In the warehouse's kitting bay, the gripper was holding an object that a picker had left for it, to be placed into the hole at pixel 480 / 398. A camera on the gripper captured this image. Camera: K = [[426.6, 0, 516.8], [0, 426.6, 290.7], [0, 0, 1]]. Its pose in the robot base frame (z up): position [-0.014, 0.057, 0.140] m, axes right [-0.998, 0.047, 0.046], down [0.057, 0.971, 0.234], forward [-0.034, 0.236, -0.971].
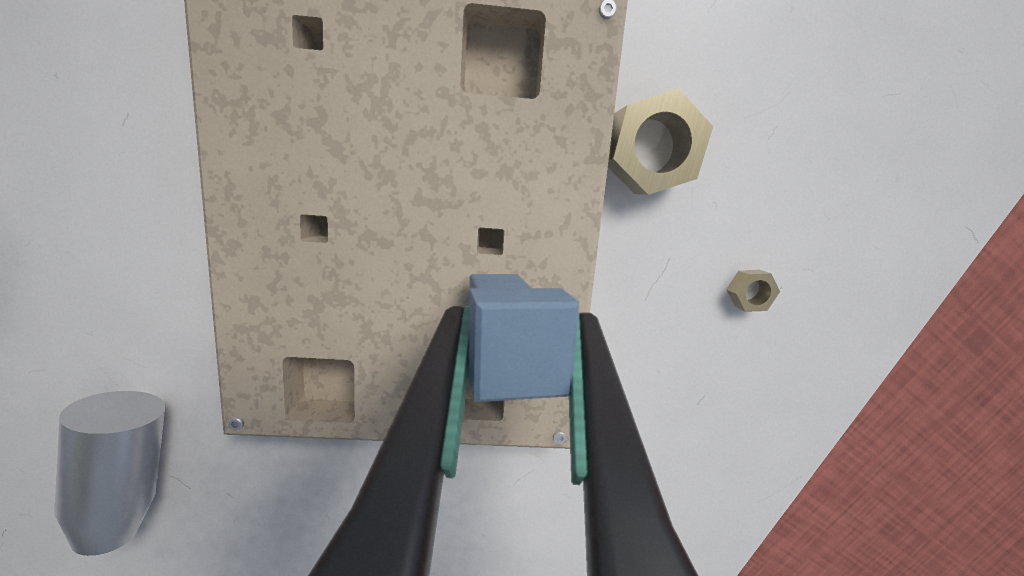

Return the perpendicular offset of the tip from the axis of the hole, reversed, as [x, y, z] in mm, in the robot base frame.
[6.3, 34.0, 0.0]
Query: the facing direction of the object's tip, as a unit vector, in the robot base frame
[0.16, -0.01, -0.99]
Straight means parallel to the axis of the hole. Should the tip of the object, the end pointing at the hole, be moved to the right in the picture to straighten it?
Yes
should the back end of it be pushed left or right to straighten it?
left
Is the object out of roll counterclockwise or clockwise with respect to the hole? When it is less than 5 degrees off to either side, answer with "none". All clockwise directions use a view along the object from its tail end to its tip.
none
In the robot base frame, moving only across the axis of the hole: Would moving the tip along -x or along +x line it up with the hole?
+x
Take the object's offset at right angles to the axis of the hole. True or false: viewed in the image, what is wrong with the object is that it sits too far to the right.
True
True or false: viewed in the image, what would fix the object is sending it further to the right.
False
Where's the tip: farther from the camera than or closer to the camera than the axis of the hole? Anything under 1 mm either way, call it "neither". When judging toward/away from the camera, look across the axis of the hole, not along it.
closer
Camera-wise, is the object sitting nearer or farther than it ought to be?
nearer
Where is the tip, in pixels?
[494, 298]
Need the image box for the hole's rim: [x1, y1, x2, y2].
[455, 374, 506, 421]
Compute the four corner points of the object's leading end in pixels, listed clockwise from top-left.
[469, 273], [519, 273], [517, 321], [468, 322]
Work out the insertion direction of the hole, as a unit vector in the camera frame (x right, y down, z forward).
[-0.05, -0.23, 0.97]
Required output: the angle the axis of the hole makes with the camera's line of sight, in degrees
28
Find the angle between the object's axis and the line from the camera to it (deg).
17
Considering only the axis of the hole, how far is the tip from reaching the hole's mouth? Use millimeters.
6.5 mm
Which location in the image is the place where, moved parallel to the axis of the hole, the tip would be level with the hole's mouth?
[494, 292]
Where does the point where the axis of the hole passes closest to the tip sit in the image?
[479, 408]
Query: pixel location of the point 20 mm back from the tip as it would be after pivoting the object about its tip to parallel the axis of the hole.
[493, 319]
